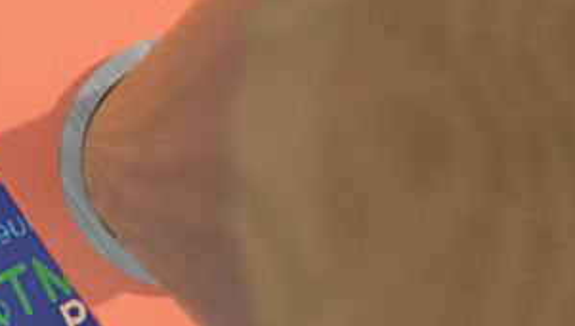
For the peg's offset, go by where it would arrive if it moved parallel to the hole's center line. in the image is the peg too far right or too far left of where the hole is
too far left

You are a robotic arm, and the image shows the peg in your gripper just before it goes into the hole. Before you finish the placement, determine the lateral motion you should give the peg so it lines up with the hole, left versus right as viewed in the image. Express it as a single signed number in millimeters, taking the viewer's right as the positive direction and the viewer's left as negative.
+1.5 mm

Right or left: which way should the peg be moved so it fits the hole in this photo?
right
